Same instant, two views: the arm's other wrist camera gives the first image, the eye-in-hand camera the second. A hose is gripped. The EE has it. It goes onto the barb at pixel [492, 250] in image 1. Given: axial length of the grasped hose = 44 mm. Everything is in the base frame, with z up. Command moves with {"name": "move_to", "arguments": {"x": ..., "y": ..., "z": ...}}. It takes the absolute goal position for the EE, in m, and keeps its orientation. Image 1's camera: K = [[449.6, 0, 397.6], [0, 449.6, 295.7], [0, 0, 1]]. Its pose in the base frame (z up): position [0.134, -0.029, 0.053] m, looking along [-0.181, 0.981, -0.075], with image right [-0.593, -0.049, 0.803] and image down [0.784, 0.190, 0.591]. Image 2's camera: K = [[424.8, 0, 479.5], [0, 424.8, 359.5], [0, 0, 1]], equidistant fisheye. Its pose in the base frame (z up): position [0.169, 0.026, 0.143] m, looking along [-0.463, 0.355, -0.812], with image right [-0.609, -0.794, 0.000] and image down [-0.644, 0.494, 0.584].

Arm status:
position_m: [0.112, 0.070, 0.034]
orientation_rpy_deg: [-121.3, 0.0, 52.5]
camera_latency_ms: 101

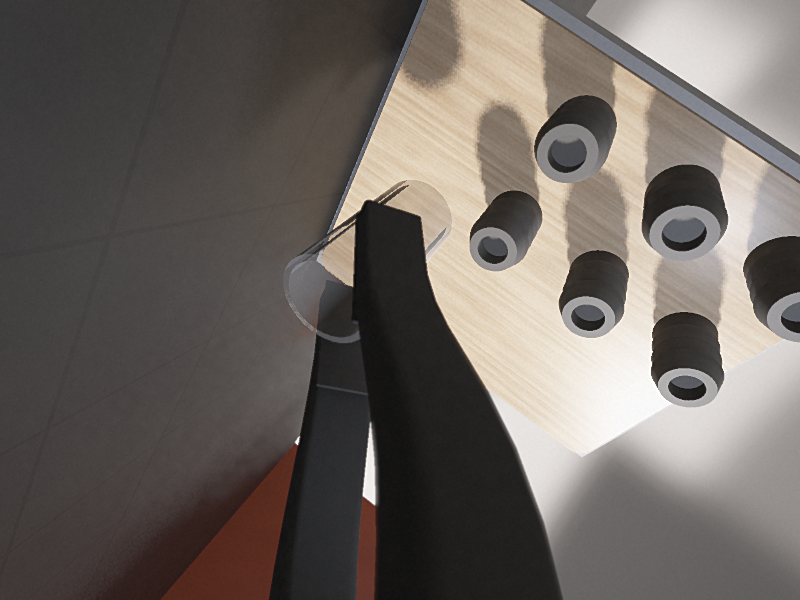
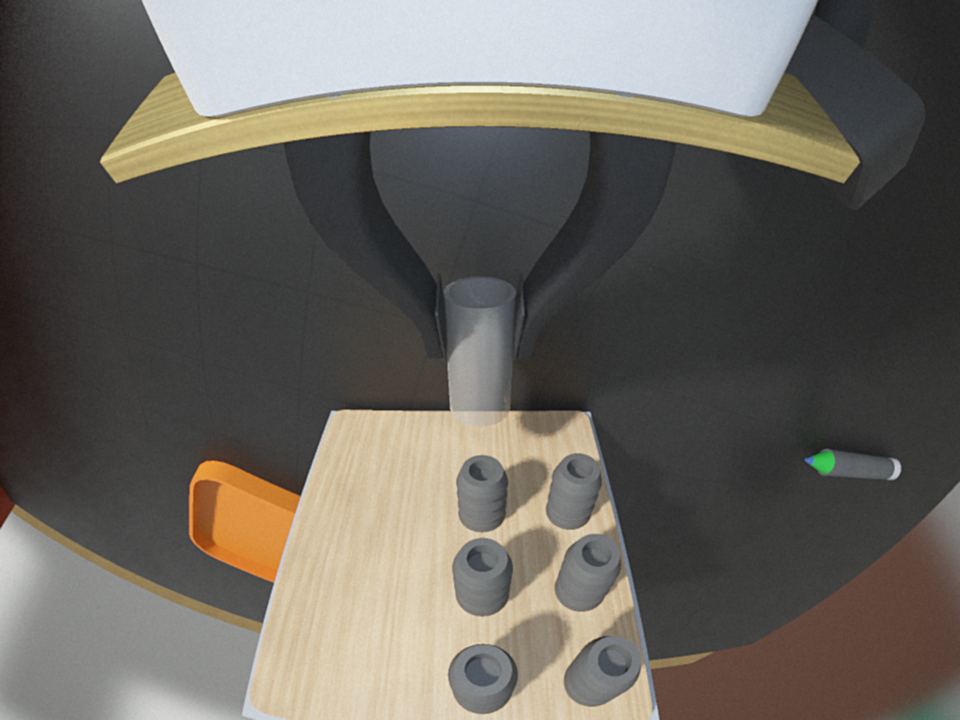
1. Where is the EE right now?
[0.112, 0.070, 0.034]

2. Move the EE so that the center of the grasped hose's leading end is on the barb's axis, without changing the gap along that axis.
{"name": "move_to", "arguments": {"x": 0.112, "y": 0.070, "z": 0.056}}
